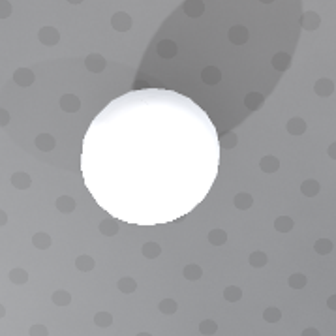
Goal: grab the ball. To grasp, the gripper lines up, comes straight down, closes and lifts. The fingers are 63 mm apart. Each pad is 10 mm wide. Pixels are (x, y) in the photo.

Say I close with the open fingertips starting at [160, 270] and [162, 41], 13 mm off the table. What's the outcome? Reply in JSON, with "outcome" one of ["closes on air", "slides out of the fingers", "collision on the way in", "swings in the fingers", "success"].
{"outcome": "success"}
